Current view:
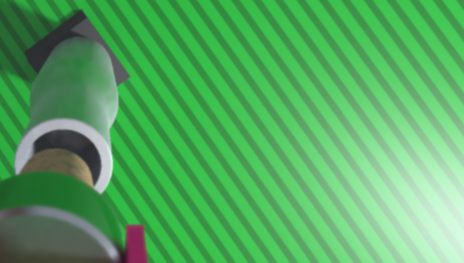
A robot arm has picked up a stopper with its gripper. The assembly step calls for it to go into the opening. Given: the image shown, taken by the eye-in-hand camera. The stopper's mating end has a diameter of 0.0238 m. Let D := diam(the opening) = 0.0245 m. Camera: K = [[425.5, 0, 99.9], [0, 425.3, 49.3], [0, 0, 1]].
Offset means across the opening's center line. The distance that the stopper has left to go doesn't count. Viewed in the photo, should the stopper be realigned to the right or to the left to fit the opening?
Right
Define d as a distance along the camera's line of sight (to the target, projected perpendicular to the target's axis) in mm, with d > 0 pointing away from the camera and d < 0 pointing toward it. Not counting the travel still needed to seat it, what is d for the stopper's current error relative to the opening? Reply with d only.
-3.6
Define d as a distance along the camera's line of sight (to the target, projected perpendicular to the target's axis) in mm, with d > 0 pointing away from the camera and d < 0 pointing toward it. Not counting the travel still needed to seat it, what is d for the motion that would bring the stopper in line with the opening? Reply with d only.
3.6
